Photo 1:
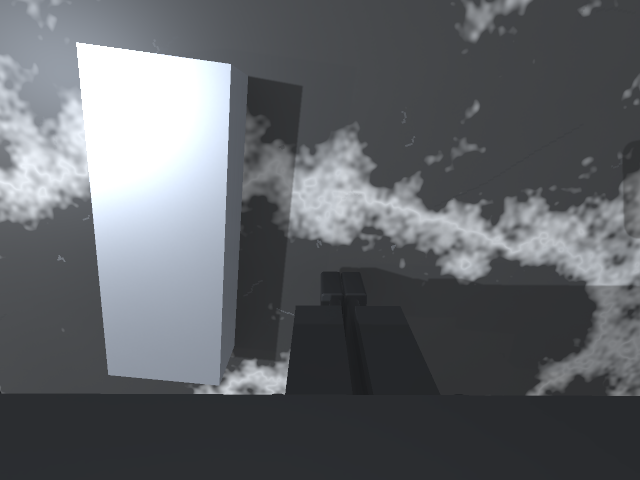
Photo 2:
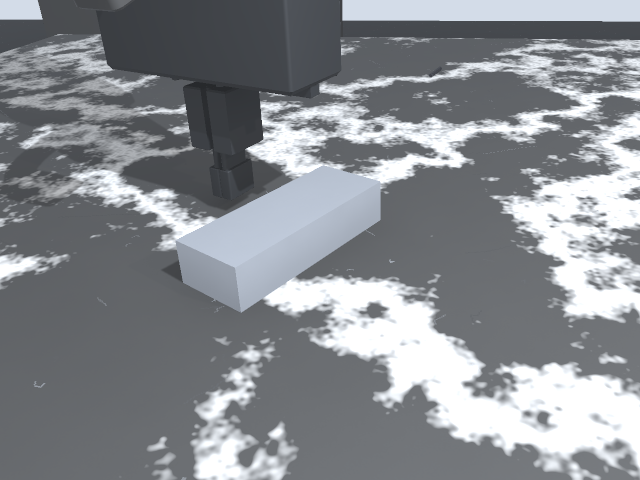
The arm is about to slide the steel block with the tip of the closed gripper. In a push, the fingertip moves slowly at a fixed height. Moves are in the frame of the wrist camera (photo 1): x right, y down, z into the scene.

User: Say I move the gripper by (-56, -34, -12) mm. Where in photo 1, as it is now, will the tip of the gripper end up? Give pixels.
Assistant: (195, 212)

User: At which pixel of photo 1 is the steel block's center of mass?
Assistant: (175, 232)

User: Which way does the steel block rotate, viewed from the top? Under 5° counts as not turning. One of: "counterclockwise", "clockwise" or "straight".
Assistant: counterclockwise
